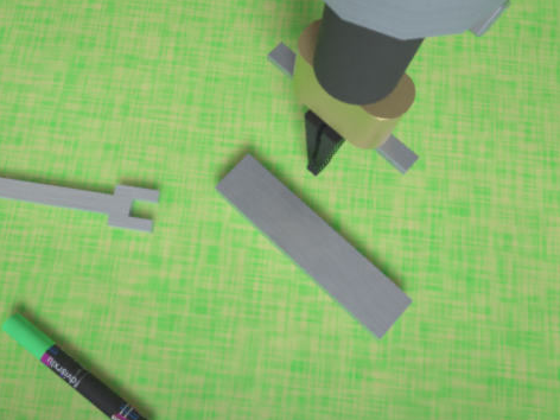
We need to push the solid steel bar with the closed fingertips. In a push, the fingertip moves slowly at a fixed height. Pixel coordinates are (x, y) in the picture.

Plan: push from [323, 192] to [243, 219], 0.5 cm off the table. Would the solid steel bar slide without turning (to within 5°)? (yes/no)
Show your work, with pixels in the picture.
In the picture, it goes mostly left.
The center of mass is at [310, 244].
The push's line passes above the center of mass.
Pushing left, above the center of mass, turns it counterclockwise.
Answer: no
